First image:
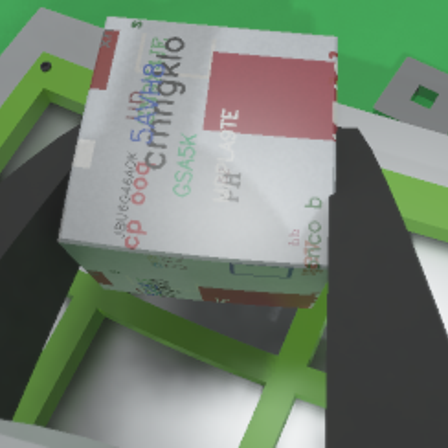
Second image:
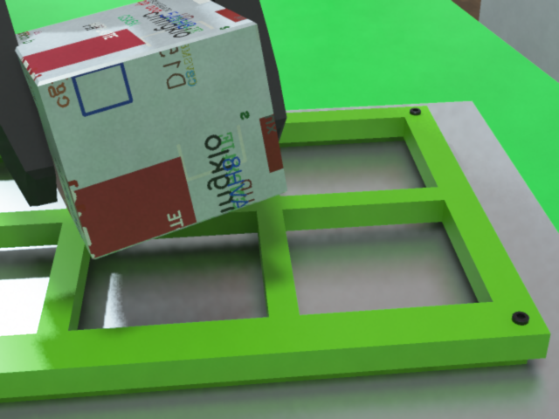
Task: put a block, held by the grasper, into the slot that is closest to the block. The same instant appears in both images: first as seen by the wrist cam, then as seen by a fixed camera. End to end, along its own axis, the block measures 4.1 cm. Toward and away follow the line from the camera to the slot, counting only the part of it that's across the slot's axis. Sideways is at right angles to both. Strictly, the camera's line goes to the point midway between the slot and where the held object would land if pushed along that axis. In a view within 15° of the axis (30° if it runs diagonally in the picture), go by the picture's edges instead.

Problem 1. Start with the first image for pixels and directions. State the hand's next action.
Tilt the block's back end 3 degrees to the left and 9 degrees away from the viewer, pivoting on its bottom. Twist it 19 degrees clockwise, as seen from its back end. Then push it straight in.
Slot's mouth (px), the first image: (228,243)
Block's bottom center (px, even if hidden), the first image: (215,204)
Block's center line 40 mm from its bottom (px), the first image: (206,134)
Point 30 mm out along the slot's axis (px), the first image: (212,190)
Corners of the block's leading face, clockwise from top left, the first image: (135,110), (315,126), (308,306), (107,287)
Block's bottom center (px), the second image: (164,189)
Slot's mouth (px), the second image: (171,264)
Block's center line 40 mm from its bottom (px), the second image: (124,33)
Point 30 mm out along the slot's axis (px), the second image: (161,165)
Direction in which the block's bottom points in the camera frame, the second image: [0.16, 0.87, 0.46]
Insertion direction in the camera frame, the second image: [0.01, 0.84, 0.54]
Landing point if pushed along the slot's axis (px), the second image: (172,264)
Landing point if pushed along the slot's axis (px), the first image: (227,243)
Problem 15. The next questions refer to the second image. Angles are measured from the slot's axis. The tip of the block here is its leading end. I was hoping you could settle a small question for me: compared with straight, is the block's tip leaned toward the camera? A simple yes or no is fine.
Yes
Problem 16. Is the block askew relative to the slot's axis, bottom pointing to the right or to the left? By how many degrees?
Right, 8 degrees
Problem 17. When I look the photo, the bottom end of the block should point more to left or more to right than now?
left
